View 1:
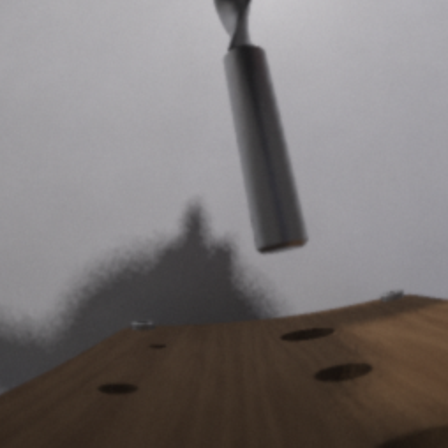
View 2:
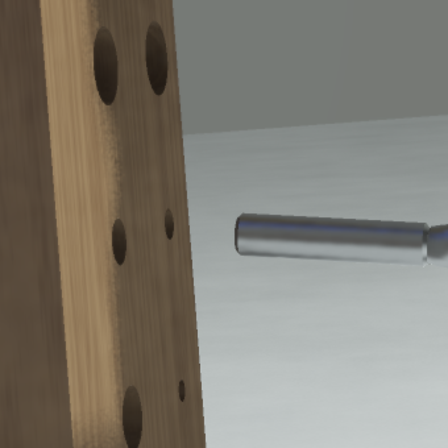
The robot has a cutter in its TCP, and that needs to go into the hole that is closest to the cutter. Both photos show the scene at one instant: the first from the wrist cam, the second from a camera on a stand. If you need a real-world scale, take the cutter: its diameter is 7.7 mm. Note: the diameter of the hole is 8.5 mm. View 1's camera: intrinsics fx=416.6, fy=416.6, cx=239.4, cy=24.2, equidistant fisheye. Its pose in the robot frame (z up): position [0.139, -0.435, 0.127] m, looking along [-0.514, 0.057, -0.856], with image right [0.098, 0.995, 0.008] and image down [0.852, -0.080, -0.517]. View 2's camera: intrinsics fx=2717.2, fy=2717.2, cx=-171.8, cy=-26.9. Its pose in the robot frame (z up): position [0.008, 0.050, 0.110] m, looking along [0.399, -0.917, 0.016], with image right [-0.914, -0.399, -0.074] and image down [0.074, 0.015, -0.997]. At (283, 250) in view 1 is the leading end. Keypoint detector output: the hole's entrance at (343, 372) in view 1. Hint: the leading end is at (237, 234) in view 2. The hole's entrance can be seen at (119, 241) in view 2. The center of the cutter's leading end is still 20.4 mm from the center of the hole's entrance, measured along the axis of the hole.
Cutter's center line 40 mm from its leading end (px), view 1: (238, 27)
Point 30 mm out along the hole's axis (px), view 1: (317, 181)
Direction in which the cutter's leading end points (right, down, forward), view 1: [0.16, 0.79, -0.59]
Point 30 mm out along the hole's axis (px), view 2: (281, 235)
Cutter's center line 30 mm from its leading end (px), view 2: (405, 243)
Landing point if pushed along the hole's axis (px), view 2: (129, 238)
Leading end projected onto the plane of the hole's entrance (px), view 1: (298, 380)

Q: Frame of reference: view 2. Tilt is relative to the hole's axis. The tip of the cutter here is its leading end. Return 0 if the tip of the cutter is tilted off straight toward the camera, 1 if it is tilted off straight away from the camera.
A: 0

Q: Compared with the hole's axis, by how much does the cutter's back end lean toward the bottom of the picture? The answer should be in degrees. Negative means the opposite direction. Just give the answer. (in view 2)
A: 5

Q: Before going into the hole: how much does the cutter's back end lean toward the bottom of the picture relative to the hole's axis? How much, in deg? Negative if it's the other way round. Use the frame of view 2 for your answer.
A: 5

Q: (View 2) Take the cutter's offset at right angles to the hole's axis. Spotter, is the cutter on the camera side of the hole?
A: No

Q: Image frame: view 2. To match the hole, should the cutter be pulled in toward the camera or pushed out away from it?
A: Pulled in

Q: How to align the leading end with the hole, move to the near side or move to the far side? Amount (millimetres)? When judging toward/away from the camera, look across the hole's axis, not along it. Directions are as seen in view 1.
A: Far side, 1.0 mm

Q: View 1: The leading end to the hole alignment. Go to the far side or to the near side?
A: Far side

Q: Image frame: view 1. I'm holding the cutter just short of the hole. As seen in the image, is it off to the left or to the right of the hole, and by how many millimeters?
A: To the left, 6.3 mm
